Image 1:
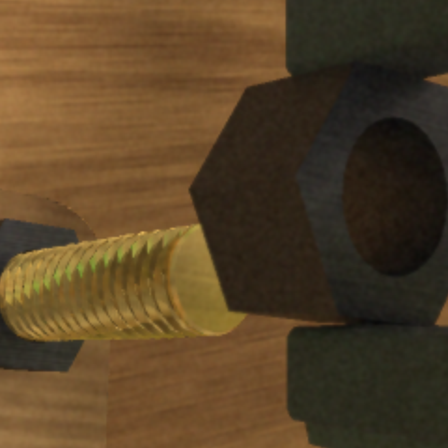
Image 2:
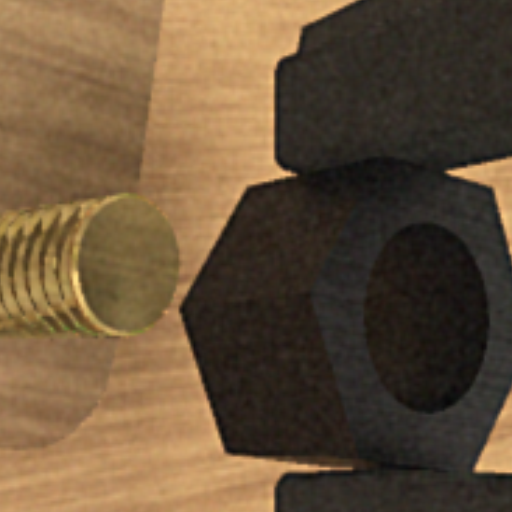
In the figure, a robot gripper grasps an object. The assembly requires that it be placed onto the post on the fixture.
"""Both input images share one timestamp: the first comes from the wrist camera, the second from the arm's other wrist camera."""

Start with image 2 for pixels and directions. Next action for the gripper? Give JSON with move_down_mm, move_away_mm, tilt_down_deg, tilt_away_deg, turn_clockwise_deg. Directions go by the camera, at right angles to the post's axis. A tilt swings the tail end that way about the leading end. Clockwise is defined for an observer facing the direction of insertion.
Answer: {"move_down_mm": -4.7, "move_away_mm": -3.2, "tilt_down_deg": 4, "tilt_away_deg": 0, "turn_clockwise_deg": 0}
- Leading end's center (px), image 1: [280, 208]
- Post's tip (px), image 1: [215, 278]
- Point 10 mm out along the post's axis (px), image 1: [325, 267]
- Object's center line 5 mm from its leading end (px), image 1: [344, 202]
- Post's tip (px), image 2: [129, 265]
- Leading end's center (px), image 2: [286, 331]
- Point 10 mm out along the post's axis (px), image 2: [258, 253]
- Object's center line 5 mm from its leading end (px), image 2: [365, 323]
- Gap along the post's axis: 9.3 mm
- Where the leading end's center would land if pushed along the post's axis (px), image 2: [165, 332]
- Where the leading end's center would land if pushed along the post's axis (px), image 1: [180, 225]
